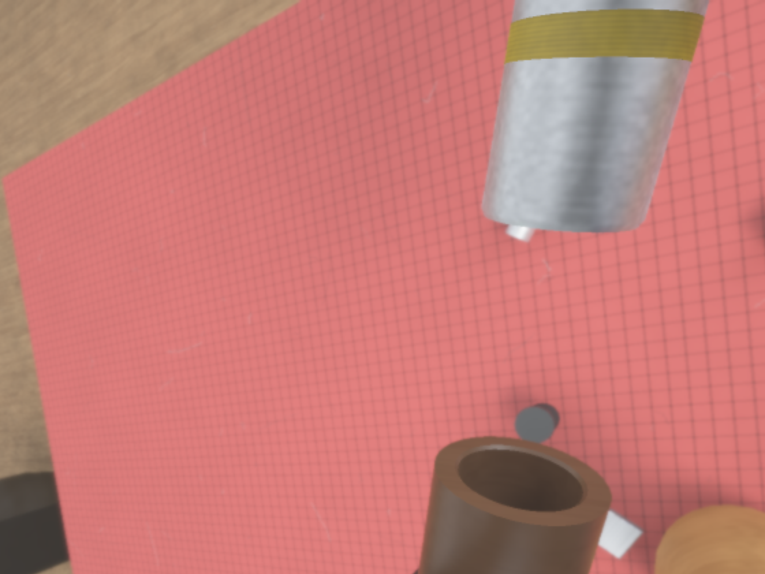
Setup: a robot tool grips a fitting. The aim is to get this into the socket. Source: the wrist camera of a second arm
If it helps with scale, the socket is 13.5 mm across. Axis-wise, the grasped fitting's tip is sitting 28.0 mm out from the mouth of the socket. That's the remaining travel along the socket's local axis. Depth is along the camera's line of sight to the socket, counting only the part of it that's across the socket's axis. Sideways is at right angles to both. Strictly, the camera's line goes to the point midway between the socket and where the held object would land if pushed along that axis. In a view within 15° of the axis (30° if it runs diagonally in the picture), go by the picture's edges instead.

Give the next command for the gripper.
Tilt the fitting's tail end 3 deg away from the camera, pivoting on its leading end. Move the fitting 1.5 mm right and 4.2 mm away from the camera. Then guide it straight in.

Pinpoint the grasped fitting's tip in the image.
[557, 219]

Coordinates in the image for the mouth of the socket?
[519, 475]

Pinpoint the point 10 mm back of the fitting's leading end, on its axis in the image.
[587, 87]

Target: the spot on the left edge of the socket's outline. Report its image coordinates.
[459, 461]

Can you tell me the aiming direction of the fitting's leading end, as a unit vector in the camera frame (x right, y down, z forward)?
[-0.02, 0.88, 0.47]

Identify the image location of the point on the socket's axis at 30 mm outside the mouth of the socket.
[582, 192]

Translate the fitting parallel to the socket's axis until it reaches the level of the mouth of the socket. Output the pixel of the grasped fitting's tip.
[500, 490]
